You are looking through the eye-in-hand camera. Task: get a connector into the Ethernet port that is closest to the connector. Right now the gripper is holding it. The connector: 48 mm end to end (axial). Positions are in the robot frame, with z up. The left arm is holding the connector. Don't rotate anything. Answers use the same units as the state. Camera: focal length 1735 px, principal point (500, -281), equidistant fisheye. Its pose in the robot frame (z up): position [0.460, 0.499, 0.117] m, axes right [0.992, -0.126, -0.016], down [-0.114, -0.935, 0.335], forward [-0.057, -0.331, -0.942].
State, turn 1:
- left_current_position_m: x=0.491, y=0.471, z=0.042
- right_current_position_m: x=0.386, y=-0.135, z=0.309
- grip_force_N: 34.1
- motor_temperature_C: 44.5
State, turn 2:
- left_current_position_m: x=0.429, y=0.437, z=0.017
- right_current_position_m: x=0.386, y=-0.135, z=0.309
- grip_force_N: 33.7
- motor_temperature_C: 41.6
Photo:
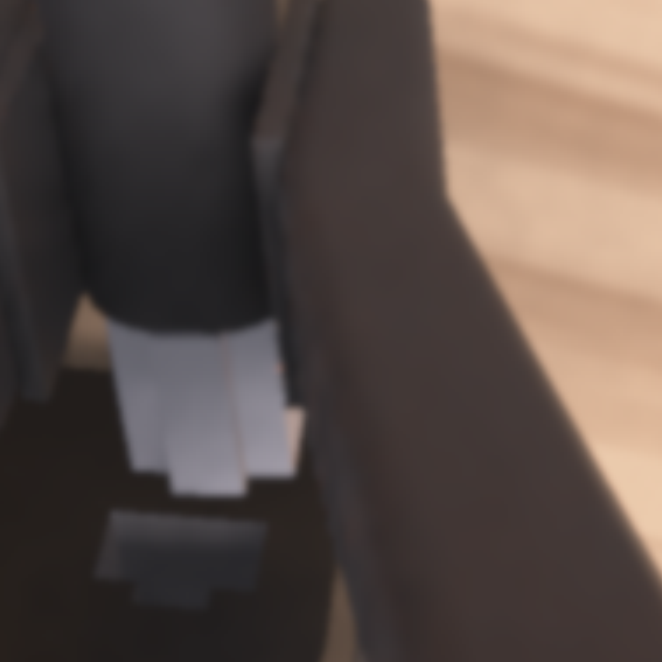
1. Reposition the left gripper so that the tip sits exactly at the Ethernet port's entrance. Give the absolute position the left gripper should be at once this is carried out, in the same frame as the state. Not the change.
x=0.424, y=0.428, z=0.019
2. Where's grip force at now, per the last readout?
33.7 N
